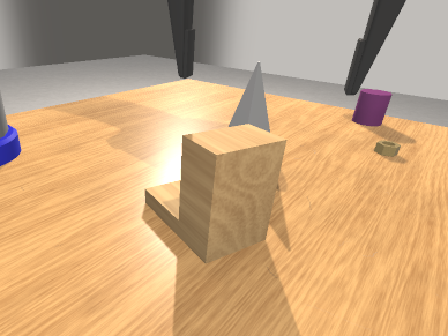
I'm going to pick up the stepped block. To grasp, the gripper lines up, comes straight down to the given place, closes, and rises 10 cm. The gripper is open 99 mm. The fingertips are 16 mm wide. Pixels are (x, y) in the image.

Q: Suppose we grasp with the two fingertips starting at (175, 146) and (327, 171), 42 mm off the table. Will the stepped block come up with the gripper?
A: No.
